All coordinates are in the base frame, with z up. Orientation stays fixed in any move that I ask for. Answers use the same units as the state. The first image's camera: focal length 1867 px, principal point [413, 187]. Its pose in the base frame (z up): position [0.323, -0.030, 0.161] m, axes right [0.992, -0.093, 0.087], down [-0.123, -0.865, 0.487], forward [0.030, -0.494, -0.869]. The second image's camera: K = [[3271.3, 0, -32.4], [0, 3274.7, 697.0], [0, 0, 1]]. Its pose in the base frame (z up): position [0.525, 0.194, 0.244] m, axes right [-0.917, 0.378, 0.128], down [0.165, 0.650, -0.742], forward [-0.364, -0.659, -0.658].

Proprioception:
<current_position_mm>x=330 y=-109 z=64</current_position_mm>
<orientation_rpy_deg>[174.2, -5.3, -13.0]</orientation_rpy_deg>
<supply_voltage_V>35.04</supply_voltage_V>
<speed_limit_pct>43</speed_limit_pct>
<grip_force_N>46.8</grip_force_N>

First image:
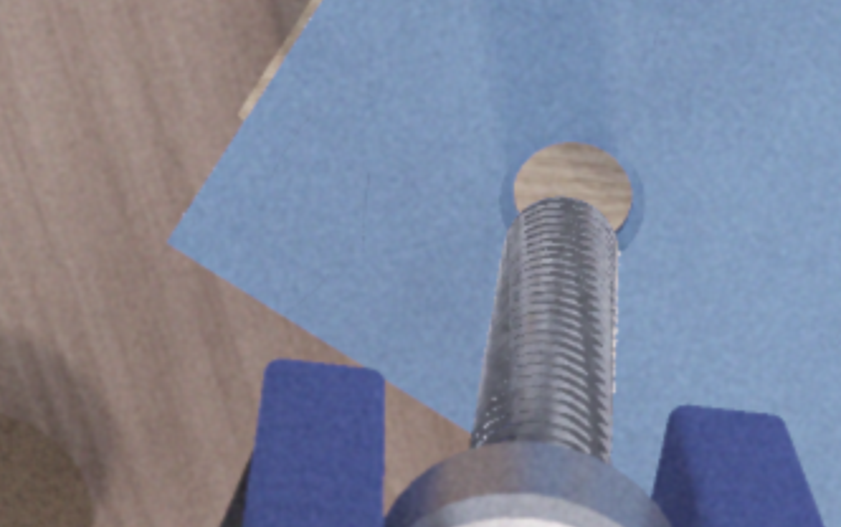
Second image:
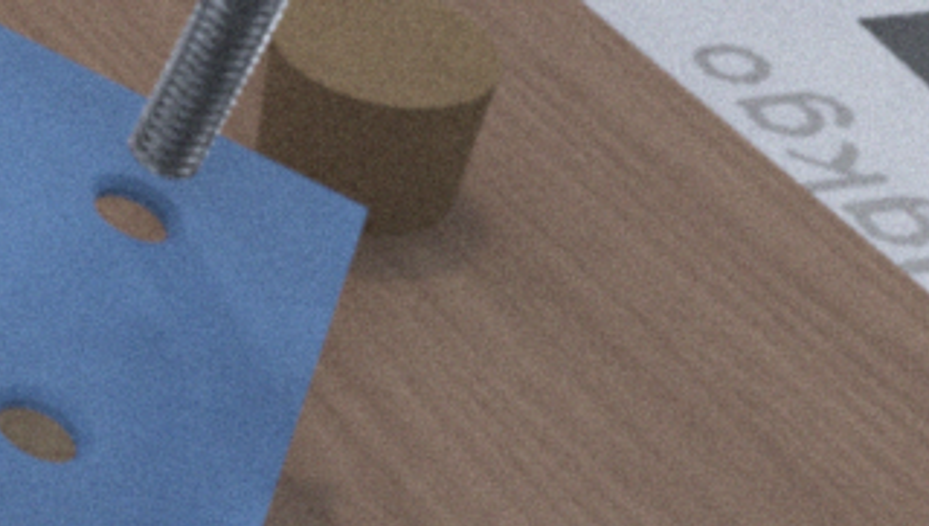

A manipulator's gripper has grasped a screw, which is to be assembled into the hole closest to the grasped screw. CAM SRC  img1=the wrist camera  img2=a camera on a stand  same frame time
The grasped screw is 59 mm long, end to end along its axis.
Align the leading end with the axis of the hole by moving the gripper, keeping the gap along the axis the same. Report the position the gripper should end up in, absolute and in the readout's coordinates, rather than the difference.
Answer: x=331 y=-108 z=64
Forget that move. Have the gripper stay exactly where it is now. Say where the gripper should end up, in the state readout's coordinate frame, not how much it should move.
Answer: x=330 y=-109 z=64
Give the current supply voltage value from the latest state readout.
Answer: 35.04 V
